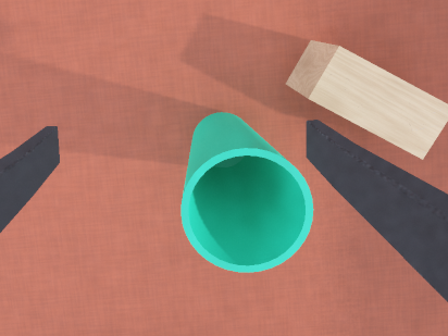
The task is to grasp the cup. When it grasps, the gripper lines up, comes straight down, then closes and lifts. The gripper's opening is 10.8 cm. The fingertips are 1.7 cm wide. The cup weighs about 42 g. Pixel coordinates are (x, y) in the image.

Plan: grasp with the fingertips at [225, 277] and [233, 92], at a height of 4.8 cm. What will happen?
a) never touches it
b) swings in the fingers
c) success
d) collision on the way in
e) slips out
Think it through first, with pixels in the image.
Way in: clear.
The fingers overlap it by 3.0 cm from their tips.
Width at the pads: 5.8 cm
Once gripped, the pads press on it head-on.
Weight: about 42 g
Center of mass: [231, 167], 0.3 cm horizontally from the middle of where it's gripped
The pads can hold that.
Answer: c
